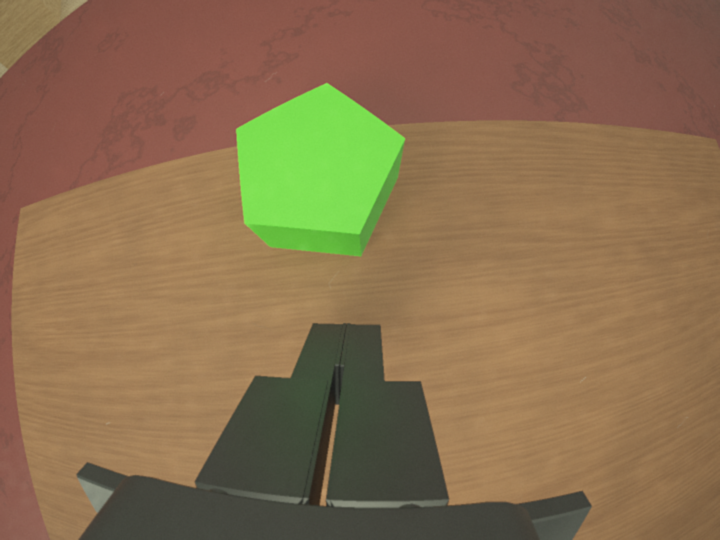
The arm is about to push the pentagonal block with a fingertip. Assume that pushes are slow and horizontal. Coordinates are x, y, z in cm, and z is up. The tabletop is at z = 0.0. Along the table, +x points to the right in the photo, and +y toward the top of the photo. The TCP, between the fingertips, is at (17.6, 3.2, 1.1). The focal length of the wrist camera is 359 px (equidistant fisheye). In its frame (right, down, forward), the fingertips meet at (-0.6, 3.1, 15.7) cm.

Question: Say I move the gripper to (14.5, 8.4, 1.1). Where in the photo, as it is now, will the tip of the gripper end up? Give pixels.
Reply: (281, 227)

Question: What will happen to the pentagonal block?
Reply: It slides, and turns clockwise by about 10° (seen from above).

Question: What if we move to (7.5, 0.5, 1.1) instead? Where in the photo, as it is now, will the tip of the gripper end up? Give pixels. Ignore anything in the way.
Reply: (148, 384)

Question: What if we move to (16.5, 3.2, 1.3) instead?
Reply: (321, 339)

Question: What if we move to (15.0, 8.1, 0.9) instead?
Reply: (294, 234)

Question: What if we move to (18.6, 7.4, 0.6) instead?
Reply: (368, 251)

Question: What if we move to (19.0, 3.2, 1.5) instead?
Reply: (378, 339)

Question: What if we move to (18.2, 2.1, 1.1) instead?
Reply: (360, 365)

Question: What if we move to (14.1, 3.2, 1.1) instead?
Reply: (269, 338)
